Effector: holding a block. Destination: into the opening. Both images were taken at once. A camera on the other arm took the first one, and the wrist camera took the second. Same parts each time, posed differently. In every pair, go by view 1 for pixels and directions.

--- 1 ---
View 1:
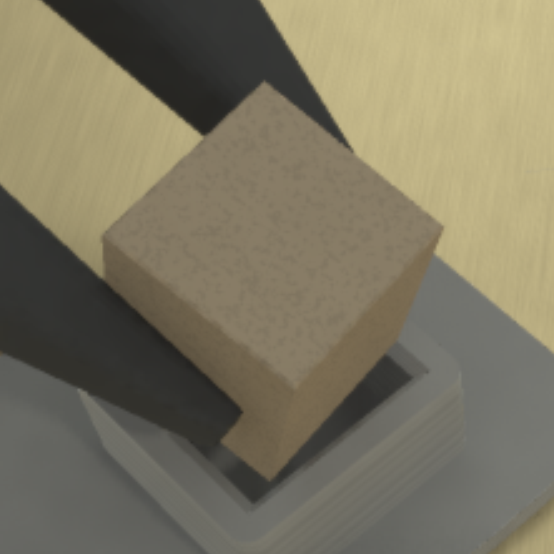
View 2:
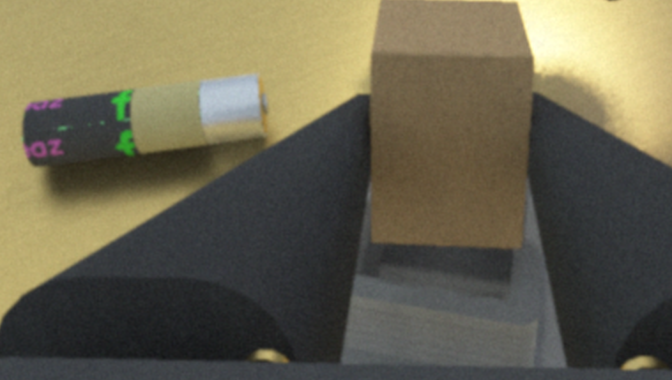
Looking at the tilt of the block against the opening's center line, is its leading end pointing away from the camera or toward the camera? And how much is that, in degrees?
Away, 17°
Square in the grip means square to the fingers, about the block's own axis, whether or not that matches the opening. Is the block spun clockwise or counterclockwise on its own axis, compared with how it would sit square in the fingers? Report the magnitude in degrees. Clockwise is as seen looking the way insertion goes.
0°
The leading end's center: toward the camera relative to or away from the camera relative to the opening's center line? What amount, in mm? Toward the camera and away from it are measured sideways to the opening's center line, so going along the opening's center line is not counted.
Away, 0.3 mm
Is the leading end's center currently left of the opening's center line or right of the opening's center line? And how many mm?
Left, 0.4 mm
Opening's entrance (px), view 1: (266, 369)

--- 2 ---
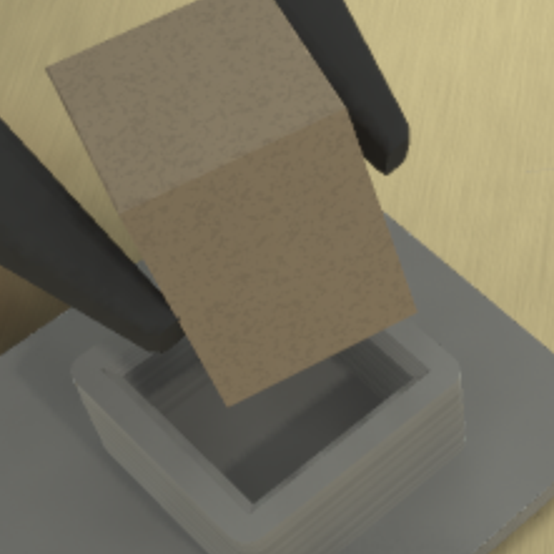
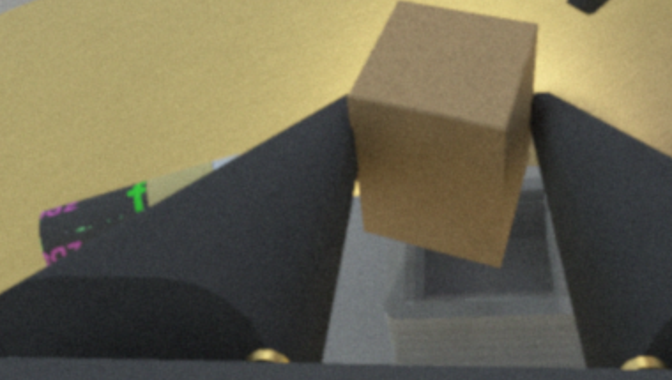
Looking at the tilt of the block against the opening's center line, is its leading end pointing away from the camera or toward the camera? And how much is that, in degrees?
Toward, 4°
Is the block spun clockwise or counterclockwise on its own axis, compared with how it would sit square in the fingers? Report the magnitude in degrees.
Clockwise, 17°
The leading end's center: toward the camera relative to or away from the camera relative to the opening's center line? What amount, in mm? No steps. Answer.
Away, 3.2 mm
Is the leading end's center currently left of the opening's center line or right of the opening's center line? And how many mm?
Right, 5.4 mm
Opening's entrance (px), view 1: (266, 369)

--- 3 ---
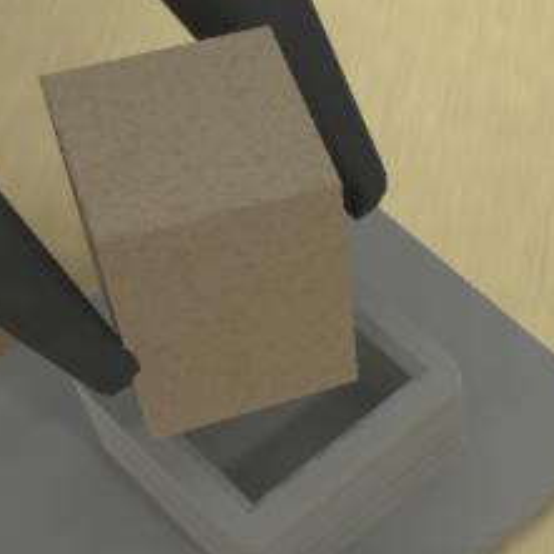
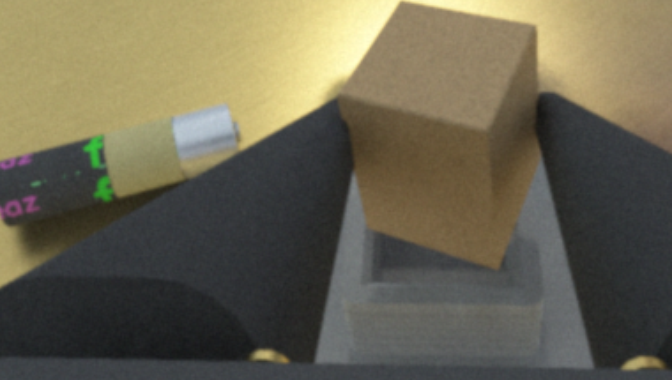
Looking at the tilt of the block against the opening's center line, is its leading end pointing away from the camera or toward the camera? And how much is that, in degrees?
Toward, 2°
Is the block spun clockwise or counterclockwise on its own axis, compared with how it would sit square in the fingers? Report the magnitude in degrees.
Clockwise, 22°
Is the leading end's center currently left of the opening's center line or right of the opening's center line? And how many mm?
Left, 4.0 mm
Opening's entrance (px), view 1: (266, 369)

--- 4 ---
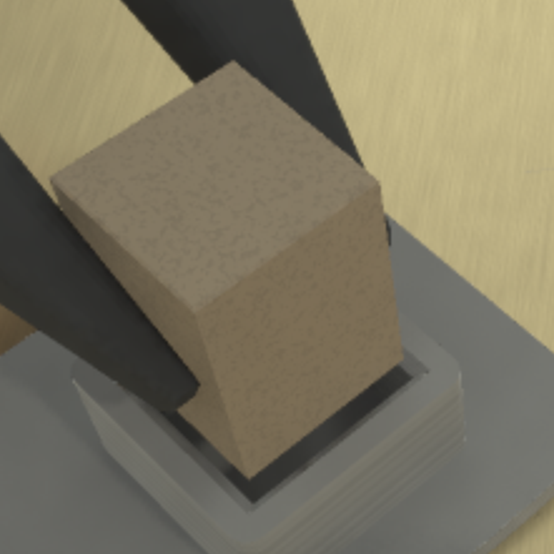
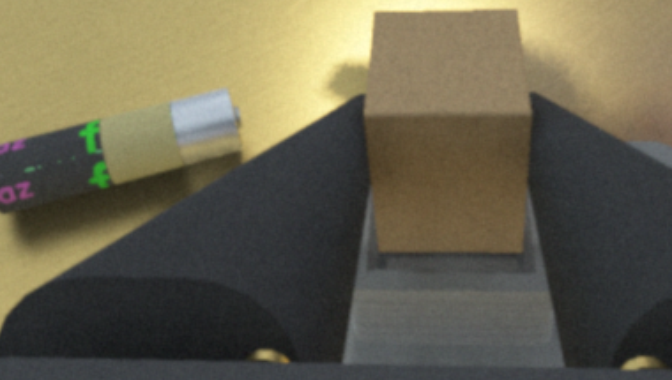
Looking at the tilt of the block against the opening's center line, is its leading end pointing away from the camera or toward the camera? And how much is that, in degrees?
0°
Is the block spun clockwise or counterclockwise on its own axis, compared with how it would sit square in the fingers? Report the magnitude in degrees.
0°
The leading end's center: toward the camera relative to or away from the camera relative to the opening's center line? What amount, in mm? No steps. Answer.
0.0 mm
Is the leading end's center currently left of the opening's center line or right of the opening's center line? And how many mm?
0.0 mm
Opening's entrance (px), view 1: (266, 369)

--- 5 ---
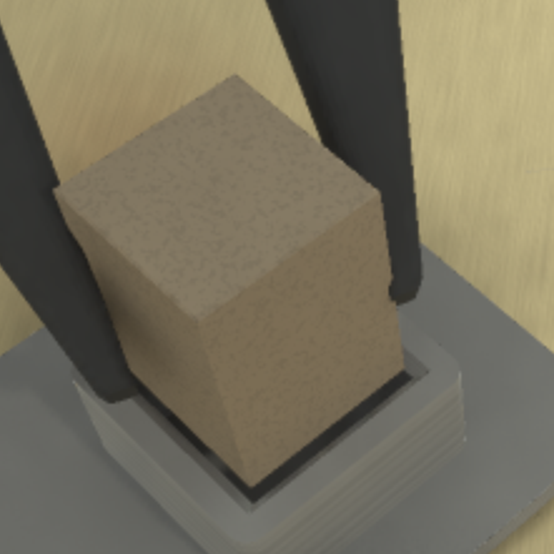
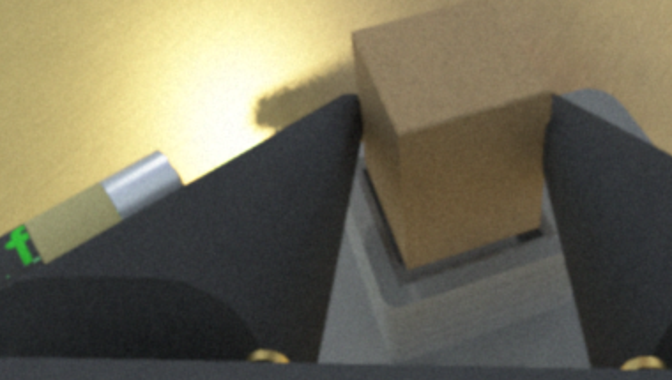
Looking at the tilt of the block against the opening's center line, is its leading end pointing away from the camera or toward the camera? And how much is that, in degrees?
0°
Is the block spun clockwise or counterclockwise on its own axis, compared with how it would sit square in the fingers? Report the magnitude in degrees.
Counterclockwise, 21°
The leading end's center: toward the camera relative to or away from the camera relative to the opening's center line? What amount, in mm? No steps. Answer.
0.0 mm
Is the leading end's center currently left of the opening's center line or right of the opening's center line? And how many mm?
0.0 mm
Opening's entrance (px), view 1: (266, 369)
